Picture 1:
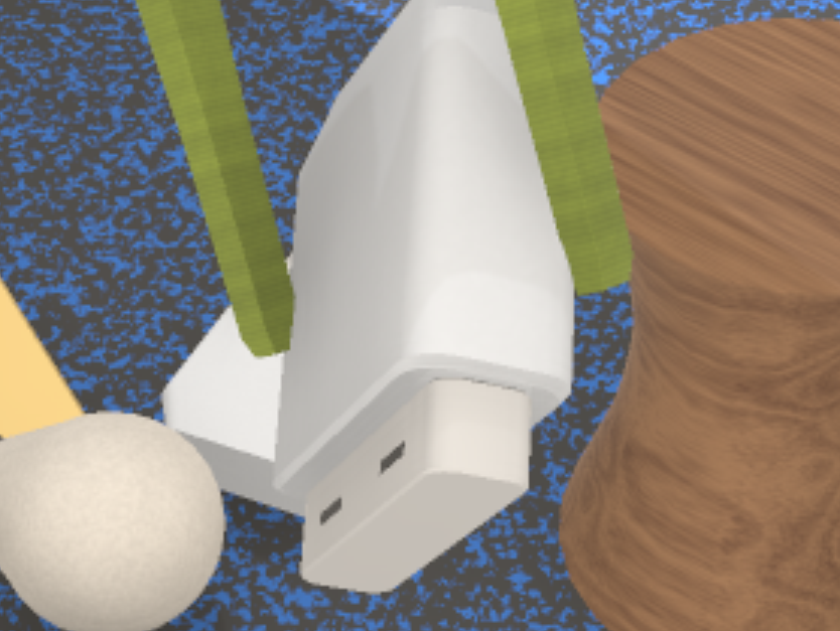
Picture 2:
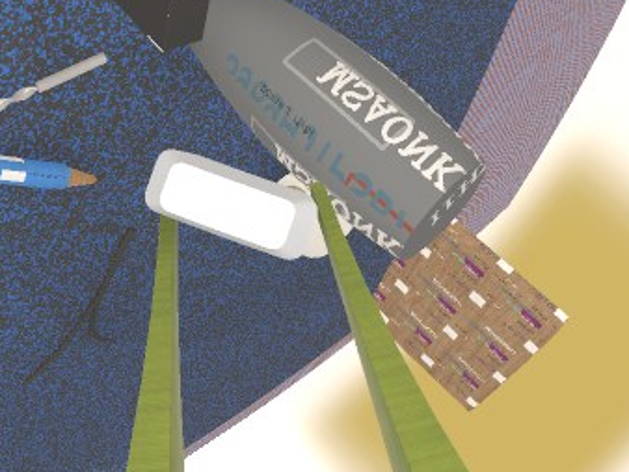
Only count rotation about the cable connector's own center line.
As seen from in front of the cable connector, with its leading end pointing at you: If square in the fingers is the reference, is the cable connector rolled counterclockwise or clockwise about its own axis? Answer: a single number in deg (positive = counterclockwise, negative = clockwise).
28
